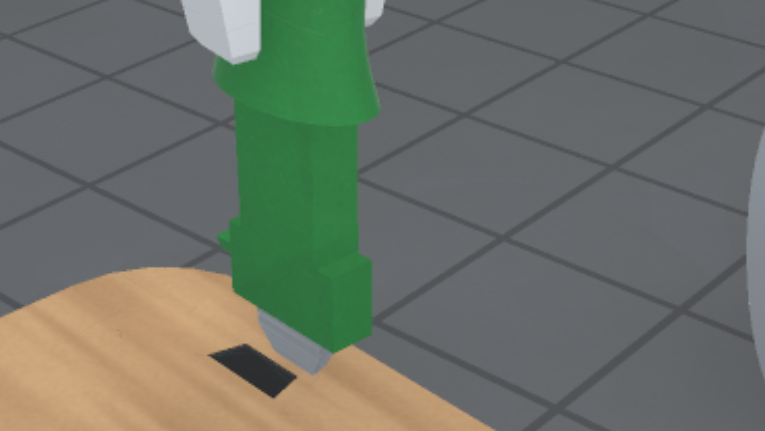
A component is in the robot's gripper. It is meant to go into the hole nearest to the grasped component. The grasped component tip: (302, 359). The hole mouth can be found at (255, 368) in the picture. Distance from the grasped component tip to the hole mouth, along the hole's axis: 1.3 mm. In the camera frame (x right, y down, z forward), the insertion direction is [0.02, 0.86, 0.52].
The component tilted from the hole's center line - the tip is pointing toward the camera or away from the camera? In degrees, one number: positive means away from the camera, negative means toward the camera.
-1
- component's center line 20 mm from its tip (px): (297, 206)
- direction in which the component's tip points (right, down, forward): [0.03, 0.87, 0.50]
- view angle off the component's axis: 56°
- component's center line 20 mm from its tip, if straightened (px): (299, 208)
